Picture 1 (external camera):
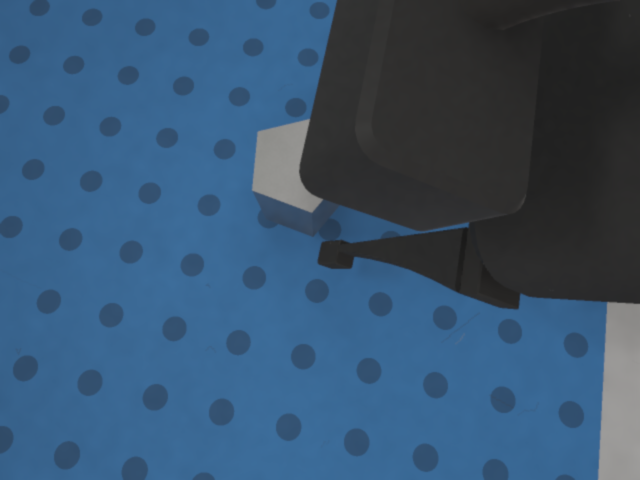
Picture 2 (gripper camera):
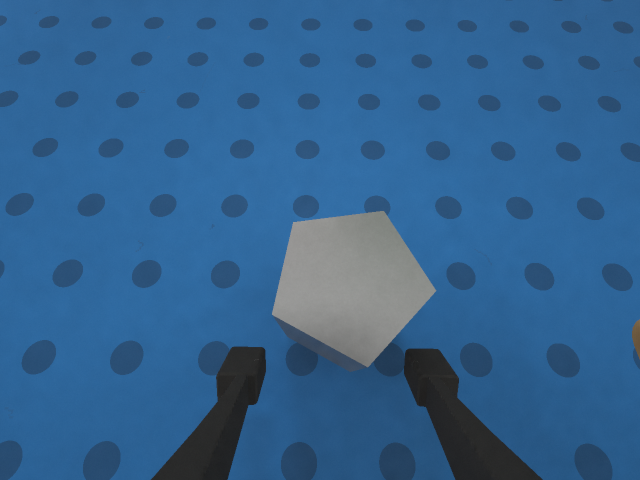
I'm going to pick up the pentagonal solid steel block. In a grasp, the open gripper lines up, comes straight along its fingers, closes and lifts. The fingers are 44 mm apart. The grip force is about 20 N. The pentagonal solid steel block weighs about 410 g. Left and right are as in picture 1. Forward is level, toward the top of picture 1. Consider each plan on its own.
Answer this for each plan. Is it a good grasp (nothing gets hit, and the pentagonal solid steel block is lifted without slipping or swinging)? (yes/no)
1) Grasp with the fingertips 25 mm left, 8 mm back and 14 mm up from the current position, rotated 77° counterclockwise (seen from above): yes
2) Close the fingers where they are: no
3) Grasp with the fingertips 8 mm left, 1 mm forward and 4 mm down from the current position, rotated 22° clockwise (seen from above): yes
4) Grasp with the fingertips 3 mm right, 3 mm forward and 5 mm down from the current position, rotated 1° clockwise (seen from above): no
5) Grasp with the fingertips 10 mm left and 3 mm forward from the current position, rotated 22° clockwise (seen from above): yes
